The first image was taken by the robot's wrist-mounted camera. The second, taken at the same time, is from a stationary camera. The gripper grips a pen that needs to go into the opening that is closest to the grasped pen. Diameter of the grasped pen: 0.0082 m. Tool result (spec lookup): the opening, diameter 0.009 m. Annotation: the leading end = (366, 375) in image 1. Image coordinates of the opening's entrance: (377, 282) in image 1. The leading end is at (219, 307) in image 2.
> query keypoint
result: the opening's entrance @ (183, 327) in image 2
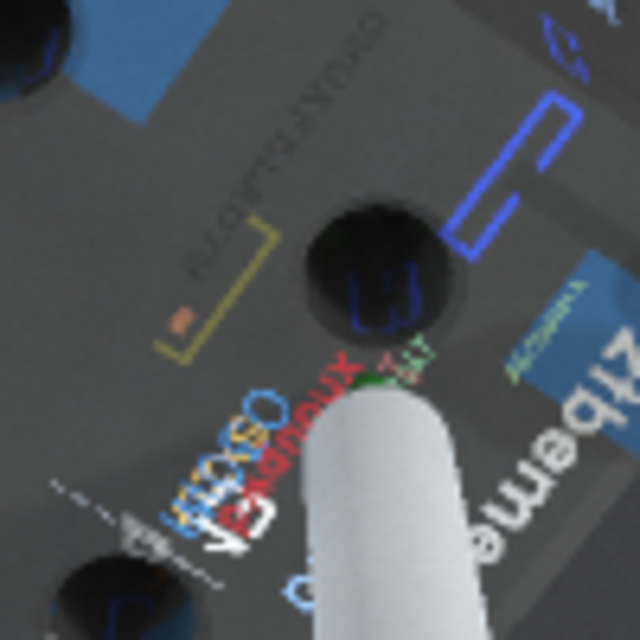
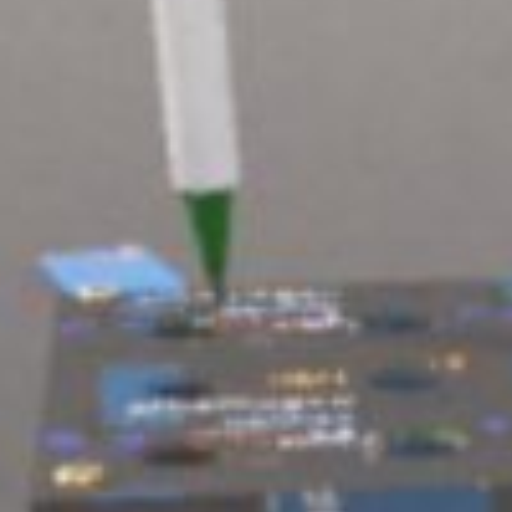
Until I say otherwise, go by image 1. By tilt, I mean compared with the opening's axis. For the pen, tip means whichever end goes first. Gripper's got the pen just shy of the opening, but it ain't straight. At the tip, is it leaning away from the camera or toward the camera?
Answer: Away

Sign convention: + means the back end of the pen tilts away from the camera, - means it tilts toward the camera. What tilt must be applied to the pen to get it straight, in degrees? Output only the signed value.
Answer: +3

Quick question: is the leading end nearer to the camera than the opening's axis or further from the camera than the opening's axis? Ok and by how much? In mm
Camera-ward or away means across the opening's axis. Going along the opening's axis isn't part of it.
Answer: Further, 5 mm

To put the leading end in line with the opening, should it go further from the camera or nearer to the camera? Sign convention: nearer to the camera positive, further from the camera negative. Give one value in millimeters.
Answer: 5

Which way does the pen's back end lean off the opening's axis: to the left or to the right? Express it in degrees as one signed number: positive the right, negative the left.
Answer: 1

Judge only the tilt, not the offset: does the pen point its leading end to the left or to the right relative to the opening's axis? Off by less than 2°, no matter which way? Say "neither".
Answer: neither
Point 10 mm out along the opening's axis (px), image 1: (382, 337)
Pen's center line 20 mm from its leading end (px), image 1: (380, 479)
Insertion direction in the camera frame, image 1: [-0.04, -0.49, 0.87]
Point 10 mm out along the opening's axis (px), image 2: (179, 250)
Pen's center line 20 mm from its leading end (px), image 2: (203, 152)
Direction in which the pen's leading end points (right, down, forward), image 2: [0.05, 0.91, 0.41]
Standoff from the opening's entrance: 2 mm
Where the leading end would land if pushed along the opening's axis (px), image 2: (220, 321)
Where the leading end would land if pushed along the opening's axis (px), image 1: (365, 364)
